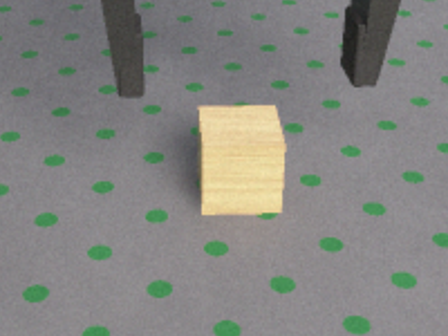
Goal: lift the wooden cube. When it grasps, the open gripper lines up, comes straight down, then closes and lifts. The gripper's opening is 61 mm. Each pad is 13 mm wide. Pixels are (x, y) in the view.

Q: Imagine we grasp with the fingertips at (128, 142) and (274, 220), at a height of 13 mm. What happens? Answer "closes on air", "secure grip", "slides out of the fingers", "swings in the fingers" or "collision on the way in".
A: slides out of the fingers
